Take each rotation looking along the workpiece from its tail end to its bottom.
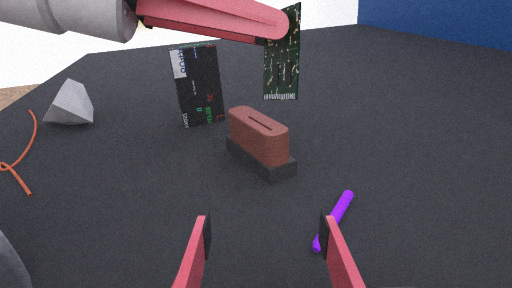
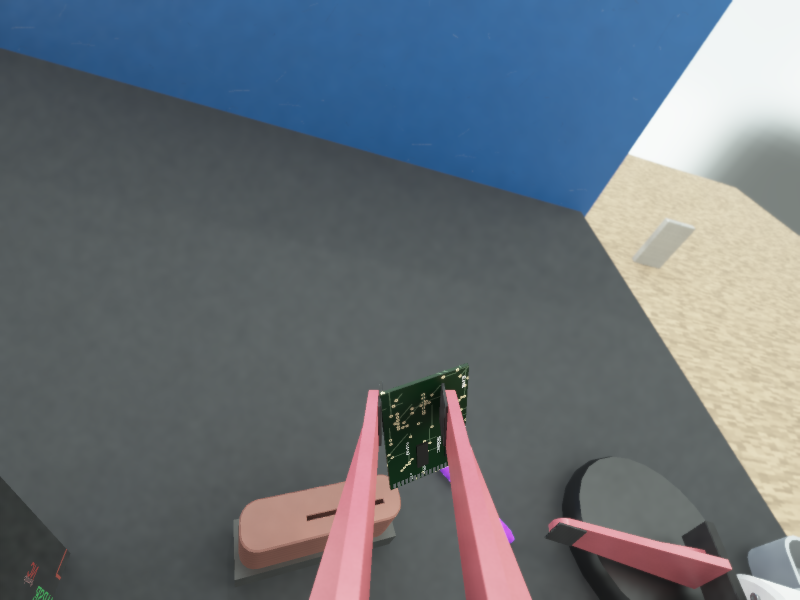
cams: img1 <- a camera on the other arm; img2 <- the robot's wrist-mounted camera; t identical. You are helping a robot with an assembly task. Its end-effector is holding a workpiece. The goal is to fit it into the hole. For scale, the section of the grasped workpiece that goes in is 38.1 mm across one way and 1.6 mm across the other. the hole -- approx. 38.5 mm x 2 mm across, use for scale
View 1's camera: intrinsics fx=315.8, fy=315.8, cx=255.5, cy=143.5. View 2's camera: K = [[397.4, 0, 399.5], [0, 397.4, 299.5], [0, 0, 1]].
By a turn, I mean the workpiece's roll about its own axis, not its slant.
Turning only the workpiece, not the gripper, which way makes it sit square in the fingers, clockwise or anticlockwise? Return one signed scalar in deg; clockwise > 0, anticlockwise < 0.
+22.6
